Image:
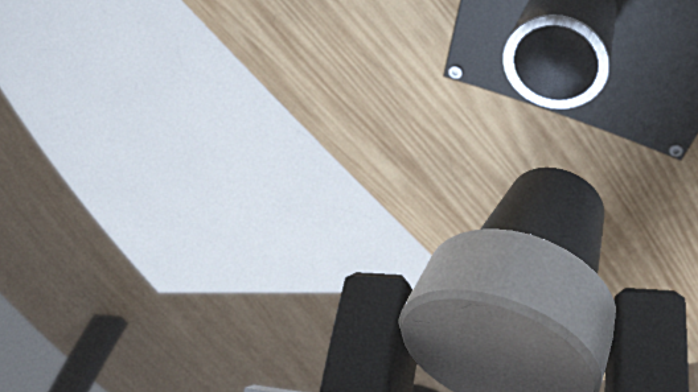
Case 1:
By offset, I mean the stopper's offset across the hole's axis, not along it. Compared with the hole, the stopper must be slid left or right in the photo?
Left

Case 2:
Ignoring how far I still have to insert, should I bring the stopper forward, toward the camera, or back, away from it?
I should bring it forward.

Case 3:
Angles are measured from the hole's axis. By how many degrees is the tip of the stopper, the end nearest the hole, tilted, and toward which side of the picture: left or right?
6° to the right

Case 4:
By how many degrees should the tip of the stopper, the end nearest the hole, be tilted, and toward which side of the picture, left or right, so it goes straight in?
6° to the left
